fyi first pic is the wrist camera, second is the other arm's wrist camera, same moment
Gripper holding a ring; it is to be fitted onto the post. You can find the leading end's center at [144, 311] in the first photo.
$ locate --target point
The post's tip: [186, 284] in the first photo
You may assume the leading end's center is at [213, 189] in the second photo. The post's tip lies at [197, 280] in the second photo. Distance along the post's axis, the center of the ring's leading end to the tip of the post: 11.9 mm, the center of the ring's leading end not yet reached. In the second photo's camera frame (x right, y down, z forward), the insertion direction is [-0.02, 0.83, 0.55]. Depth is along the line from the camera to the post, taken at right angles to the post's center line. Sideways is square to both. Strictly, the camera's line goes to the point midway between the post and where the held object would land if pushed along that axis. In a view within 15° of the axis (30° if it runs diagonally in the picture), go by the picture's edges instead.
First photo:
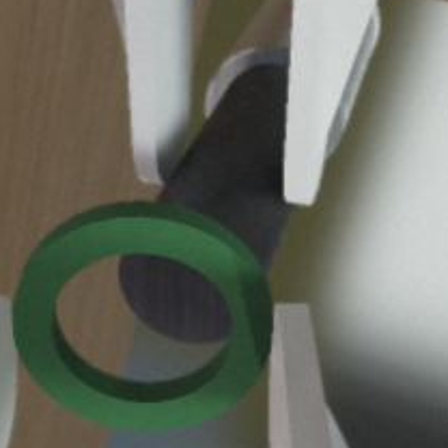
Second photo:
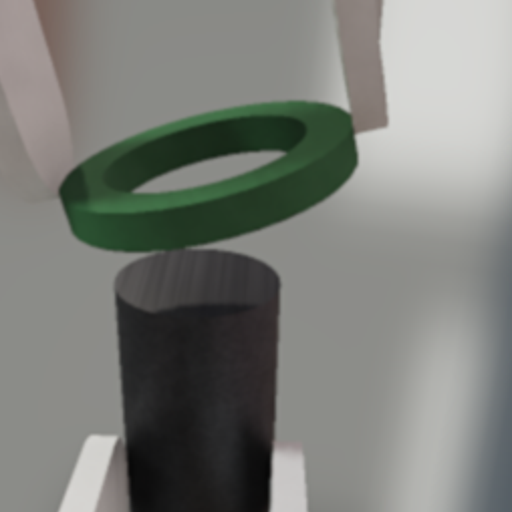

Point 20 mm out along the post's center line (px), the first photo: [140, 374]
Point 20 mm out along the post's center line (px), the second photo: [194, 102]
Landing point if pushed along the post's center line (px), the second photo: [213, 292]
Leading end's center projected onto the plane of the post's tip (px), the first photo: [172, 262]

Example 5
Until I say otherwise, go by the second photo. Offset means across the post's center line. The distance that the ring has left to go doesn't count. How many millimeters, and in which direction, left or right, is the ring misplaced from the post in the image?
1.8 mm, right

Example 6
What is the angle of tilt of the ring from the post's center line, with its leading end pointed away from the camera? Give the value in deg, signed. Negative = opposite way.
-1

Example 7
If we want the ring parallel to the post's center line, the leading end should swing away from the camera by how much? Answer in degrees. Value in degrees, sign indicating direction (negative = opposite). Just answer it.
1

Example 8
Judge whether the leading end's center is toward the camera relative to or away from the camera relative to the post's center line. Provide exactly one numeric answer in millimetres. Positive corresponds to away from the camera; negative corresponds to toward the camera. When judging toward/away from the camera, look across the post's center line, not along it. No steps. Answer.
-3.3

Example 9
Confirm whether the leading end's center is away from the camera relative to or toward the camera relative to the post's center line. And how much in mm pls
Toward, 3.3 mm

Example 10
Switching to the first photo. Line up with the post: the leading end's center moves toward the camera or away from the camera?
Away

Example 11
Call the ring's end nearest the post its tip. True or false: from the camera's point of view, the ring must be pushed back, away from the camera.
True
